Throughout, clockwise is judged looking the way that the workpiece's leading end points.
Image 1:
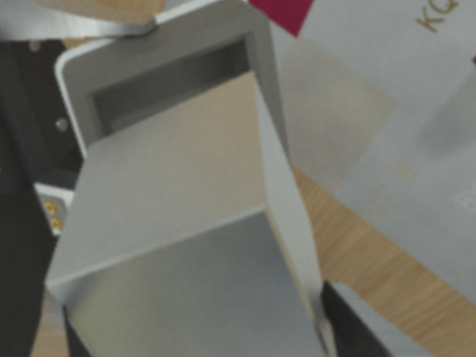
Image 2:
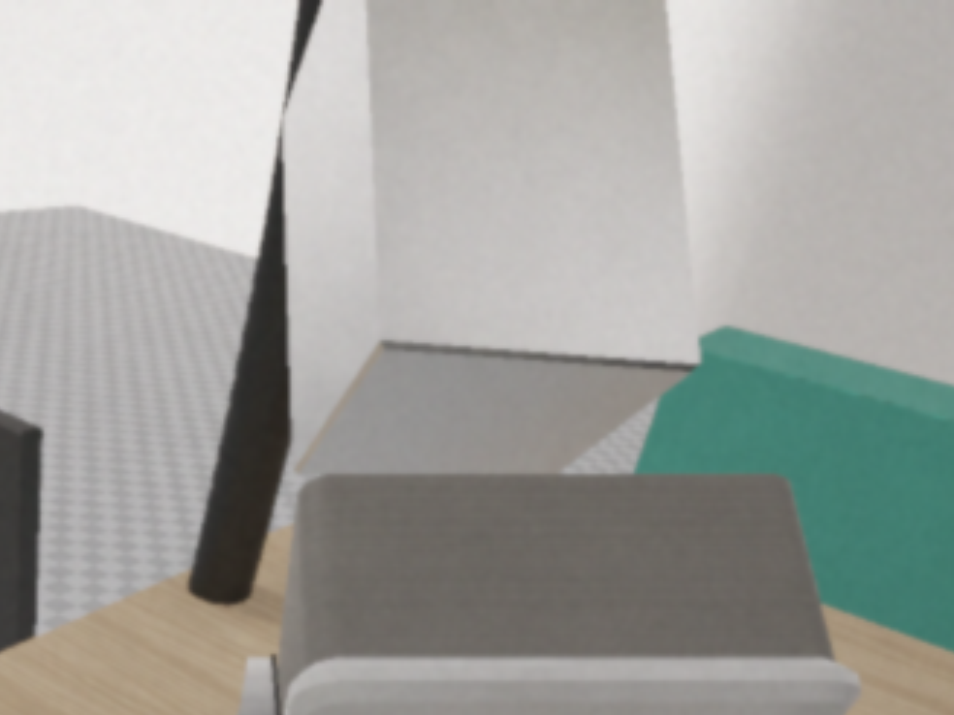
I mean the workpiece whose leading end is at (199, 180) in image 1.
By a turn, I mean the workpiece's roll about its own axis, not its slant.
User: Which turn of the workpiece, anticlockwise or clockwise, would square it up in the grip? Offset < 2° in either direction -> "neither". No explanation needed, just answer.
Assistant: Clockwise
